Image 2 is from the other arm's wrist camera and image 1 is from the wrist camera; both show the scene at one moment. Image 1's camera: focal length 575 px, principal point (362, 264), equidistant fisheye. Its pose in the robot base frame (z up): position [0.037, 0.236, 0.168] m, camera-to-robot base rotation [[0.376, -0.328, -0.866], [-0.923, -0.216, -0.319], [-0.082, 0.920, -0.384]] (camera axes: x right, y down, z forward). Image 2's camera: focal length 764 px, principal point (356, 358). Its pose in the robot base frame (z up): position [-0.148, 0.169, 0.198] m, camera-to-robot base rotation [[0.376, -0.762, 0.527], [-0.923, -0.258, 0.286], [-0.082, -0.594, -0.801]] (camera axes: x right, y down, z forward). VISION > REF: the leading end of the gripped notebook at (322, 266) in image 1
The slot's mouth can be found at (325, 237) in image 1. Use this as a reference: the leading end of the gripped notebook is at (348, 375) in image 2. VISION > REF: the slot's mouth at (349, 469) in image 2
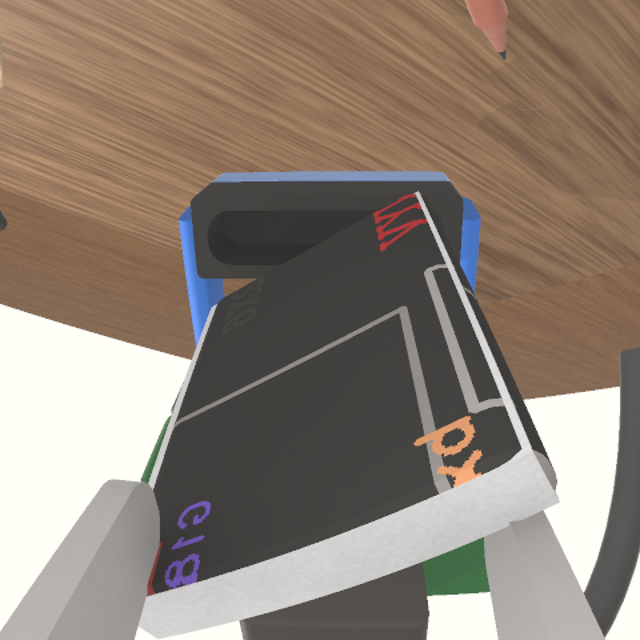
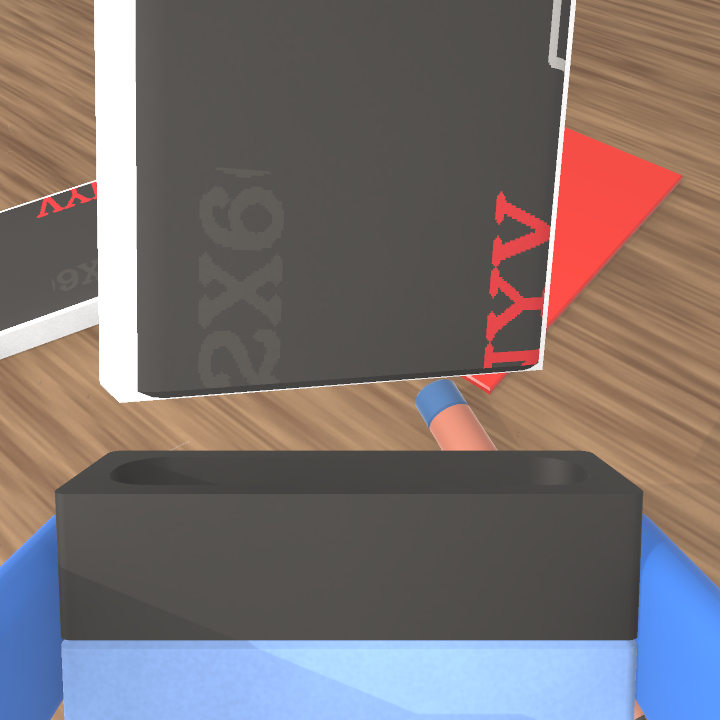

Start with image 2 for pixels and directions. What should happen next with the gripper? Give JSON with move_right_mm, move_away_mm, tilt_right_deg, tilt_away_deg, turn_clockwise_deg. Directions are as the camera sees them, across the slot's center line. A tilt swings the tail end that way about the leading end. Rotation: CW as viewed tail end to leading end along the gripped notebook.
{"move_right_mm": 0.2, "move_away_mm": 3.2, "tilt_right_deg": -3, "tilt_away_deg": 4, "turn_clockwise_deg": 30}

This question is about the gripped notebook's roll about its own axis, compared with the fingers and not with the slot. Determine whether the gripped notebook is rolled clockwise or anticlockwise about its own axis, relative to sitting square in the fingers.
Anticlockwise
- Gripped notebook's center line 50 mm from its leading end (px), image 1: (317, 381)
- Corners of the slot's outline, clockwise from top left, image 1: (205, 211), (447, 210), (445, 265), (210, 265)
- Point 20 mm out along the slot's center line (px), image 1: (320, 262)
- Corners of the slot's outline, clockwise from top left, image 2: (95, 484), (130, 456), (569, 456), (603, 484)
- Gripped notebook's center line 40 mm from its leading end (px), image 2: (362, 69)
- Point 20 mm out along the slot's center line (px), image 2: (349, 330)
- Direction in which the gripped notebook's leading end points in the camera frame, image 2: [-0.05, 0.98, 0.18]
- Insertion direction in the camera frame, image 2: [0.00, 0.99, 0.11]
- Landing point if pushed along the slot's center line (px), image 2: (348, 475)
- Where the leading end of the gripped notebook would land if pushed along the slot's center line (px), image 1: (325, 248)

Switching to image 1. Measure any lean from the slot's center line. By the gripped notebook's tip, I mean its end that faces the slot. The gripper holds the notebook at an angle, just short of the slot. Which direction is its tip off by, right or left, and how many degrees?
Left, 3.5 degrees

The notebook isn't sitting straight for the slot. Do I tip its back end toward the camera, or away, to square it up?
Toward

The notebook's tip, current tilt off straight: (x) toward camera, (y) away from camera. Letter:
x
